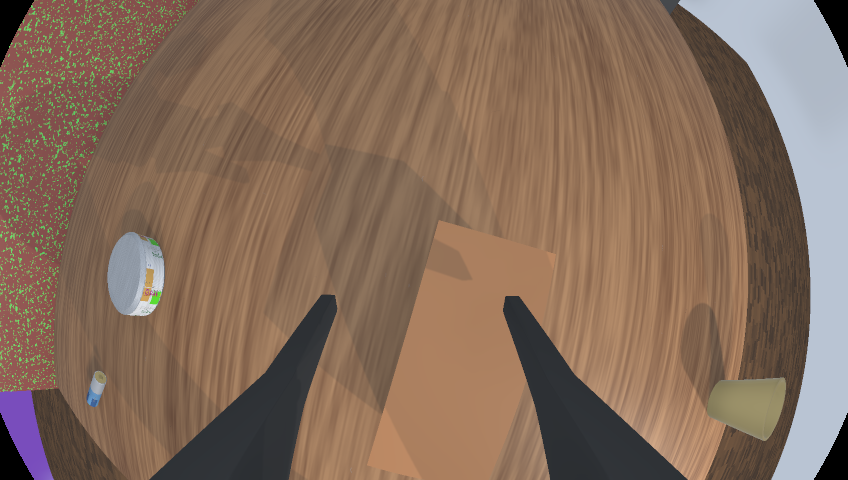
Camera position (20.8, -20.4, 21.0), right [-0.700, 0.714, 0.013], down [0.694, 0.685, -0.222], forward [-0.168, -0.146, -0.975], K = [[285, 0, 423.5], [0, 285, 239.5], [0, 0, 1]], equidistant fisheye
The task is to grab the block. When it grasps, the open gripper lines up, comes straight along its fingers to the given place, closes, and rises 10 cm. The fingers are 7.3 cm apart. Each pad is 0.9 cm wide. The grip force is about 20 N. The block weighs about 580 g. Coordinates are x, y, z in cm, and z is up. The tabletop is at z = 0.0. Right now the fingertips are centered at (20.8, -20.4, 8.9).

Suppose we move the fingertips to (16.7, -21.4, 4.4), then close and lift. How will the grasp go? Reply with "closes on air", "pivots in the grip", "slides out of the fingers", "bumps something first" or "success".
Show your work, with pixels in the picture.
Open fingertips: (395, 242) and (514, 242)
Their height above the table: 4.4 cm
Way in: a finger hits the block at (542, 278).
Answer: bumps something first
